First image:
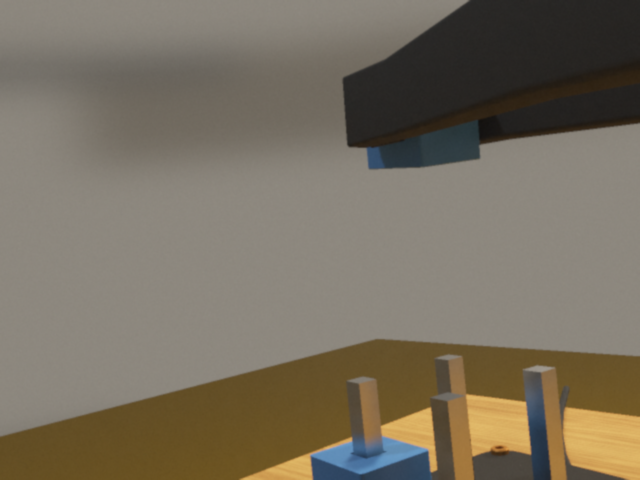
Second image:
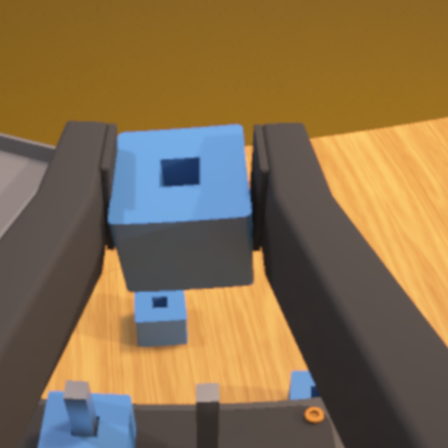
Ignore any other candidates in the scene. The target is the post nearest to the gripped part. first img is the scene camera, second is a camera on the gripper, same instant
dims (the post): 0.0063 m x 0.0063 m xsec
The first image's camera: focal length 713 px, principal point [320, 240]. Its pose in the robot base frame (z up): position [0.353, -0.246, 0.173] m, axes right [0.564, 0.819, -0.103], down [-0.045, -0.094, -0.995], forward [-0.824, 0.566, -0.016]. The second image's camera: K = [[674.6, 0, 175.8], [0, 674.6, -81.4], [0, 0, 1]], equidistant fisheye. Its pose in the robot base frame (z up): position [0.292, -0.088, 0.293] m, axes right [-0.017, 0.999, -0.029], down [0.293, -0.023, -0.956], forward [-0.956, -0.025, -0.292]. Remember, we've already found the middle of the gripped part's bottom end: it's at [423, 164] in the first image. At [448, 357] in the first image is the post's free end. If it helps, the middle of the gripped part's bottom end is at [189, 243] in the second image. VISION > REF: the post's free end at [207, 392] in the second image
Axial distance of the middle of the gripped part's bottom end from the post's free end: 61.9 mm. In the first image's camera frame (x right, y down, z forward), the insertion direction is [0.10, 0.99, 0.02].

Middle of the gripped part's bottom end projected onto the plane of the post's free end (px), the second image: [193, 396]

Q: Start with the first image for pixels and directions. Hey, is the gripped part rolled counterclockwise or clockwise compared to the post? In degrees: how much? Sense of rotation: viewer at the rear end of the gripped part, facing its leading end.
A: 0 degrees
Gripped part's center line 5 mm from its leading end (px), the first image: [422, 148]
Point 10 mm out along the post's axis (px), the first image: [445, 326]

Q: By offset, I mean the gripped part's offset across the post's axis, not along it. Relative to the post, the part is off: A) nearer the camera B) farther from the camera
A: A

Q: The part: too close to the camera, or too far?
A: Too close
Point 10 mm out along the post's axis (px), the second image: [207, 372]

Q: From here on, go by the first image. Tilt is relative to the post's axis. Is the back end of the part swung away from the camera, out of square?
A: No

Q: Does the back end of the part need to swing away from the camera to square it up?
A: Yes
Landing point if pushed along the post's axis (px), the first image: [443, 359]
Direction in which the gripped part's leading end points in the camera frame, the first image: [0.10, 0.98, 0.14]
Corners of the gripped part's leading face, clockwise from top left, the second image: [133, 203], [246, 196], [255, 286], [126, 293]
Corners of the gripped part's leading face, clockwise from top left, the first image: [366, 169], [425, 161], [482, 158], [422, 167]

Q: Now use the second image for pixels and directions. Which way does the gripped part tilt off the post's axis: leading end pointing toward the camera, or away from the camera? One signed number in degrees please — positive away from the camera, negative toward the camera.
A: 6
